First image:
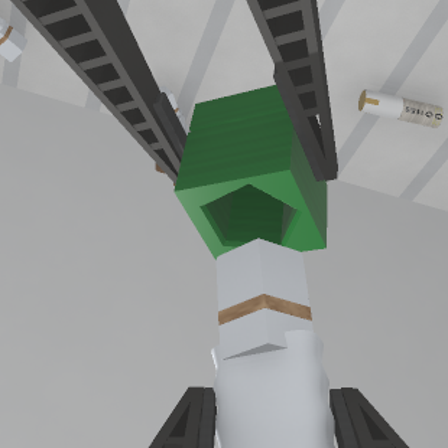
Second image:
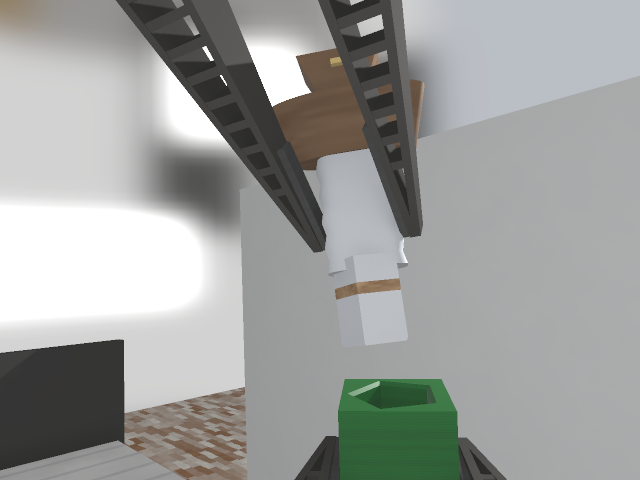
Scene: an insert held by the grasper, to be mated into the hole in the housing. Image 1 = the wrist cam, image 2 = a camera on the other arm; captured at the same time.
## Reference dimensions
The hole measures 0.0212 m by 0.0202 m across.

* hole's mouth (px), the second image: [394, 393]
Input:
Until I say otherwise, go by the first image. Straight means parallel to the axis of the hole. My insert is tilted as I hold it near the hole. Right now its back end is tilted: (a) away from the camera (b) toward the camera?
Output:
a
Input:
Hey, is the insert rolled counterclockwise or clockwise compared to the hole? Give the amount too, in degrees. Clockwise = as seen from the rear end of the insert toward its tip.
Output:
clockwise, 1 deg
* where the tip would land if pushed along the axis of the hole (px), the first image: [264, 213]
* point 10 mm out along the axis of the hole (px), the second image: [393, 355]
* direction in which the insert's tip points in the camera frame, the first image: [0.00, -0.73, 0.68]
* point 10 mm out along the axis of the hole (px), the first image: [246, 254]
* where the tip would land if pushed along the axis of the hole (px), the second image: [380, 395]
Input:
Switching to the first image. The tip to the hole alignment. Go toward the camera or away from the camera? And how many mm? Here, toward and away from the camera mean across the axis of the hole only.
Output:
away, 3 mm
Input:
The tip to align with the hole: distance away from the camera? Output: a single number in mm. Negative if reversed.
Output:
3
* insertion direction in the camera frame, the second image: [0.03, 1.00, 0.00]
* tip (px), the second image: [378, 343]
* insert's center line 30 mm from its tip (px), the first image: [272, 404]
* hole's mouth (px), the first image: [251, 220]
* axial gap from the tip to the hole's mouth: 14 mm
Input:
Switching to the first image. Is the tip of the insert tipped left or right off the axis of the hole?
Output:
left
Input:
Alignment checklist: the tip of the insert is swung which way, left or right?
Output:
left
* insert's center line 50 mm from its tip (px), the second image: [353, 163]
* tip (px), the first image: [259, 260]
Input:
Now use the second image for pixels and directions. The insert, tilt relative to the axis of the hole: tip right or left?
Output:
right
